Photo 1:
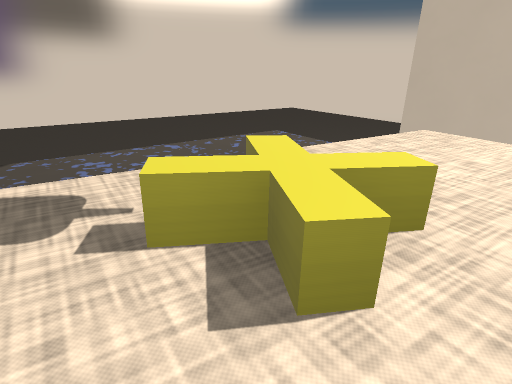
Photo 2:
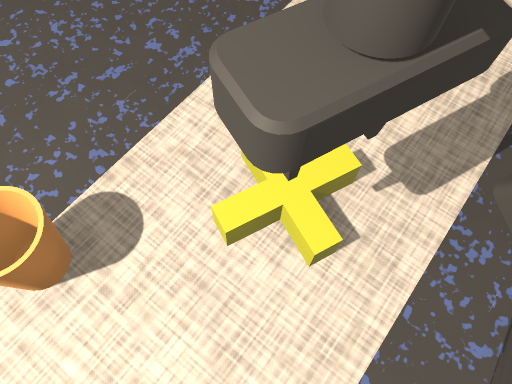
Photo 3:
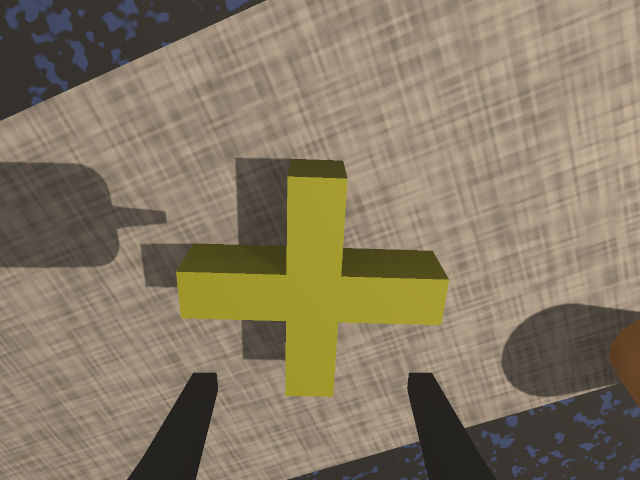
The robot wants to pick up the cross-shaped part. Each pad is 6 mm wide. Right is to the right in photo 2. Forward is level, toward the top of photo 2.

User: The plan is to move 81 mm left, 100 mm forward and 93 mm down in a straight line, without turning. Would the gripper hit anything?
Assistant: No.
